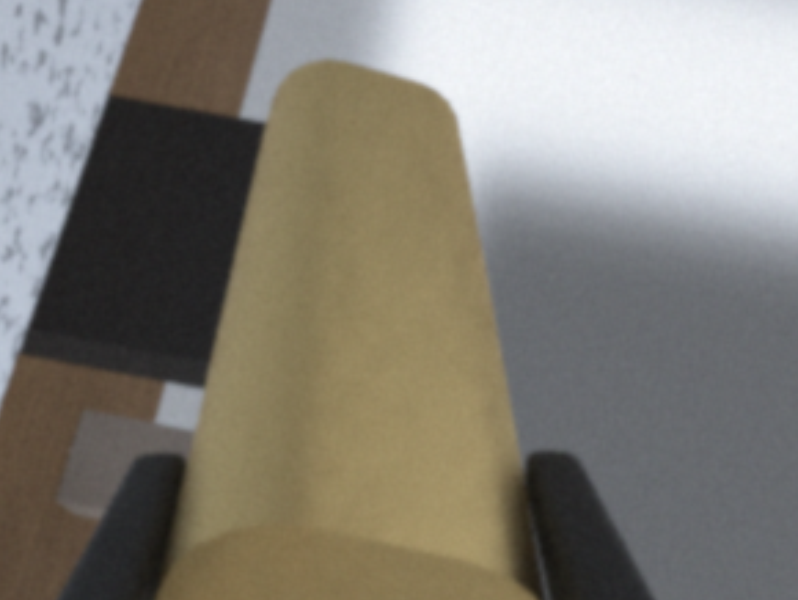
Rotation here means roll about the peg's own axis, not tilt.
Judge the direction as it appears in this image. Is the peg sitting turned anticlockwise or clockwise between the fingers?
clockwise
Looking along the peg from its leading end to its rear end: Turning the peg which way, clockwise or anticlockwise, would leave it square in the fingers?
clockwise
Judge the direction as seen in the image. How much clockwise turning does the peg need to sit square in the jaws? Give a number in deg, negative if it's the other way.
-16
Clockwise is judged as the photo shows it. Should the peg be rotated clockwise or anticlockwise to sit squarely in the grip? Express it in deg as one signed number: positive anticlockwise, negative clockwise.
+16
